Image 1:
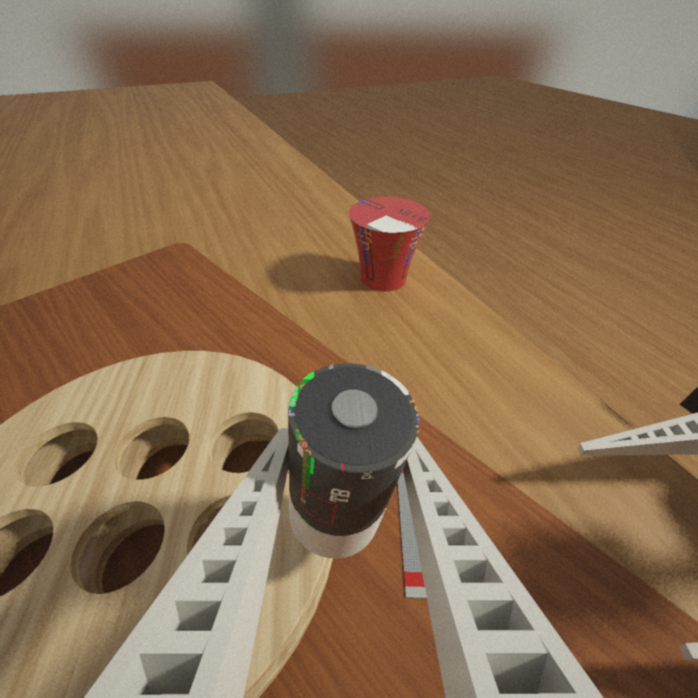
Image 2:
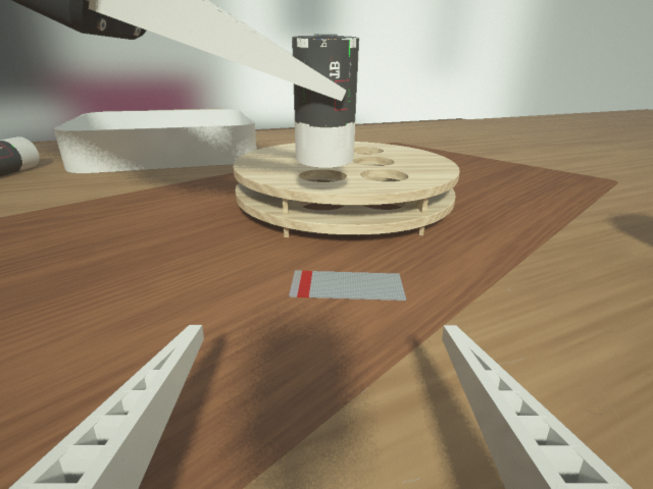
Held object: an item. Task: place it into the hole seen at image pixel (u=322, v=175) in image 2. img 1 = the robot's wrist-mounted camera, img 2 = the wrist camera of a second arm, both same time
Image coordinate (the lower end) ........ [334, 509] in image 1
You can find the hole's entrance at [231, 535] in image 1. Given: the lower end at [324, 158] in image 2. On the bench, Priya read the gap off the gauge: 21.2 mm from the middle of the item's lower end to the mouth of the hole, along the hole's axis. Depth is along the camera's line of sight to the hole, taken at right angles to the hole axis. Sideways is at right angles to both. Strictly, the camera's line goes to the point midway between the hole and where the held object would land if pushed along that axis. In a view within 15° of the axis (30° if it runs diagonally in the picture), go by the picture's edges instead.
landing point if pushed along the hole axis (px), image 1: [335, 530]
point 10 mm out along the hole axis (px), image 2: [322, 161]
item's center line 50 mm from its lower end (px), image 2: [325, 61]
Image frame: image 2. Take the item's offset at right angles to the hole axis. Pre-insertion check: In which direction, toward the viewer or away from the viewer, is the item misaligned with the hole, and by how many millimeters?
Toward the viewer, 42.0 mm
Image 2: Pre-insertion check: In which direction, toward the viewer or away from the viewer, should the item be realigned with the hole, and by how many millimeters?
Away from the viewer, 42.0 mm
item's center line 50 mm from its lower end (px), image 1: [349, 434]
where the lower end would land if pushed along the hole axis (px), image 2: [324, 194]
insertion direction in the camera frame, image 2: [-0.01, 0.90, 0.43]
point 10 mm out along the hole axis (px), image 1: [225, 525]
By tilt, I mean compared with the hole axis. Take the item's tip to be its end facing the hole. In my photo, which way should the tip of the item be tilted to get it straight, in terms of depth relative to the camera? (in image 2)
Toward the camera
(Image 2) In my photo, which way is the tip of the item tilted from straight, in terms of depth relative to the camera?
Away from the camera
